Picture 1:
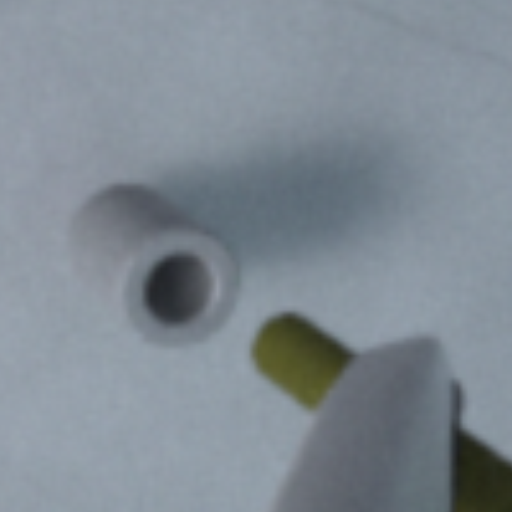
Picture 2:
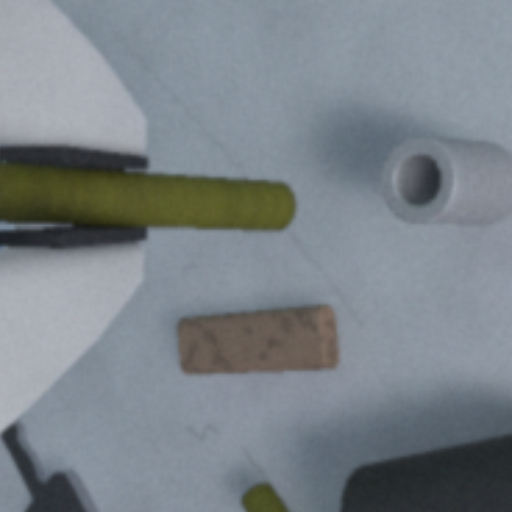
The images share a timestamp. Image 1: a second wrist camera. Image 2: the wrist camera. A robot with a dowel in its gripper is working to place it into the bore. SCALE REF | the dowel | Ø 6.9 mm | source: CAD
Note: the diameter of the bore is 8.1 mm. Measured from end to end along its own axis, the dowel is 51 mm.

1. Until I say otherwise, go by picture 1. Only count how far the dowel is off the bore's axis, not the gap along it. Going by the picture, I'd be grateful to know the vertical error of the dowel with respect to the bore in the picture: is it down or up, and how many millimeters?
Up, 4.5 mm

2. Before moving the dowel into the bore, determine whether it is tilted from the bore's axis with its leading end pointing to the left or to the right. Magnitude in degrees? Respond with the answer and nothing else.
2 deg left

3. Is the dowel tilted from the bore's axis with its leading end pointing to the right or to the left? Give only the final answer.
left

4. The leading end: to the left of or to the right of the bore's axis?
left

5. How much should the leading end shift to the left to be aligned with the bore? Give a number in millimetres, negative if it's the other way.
-1.3
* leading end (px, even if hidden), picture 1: x=281, y=344
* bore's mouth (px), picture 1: x=181, y=289
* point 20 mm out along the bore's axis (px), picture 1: x=250, y=347
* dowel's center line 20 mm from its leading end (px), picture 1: x=377, y=415
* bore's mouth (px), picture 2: x=416, y=179
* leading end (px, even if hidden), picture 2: x=280, y=206
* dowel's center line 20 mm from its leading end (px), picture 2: x=173, y=201
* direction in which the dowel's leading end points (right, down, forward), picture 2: [0.78, 0.04, 0.62]
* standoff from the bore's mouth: 31.8 mm
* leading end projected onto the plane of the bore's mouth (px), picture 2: x=415, y=209
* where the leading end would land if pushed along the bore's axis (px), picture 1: x=167, y=252
